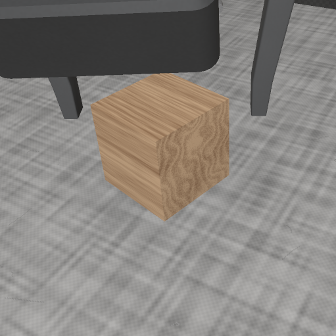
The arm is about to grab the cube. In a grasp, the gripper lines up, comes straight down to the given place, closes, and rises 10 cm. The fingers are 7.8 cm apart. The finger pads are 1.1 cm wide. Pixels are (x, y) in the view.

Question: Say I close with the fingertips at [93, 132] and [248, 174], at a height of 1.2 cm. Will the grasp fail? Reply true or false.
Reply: false
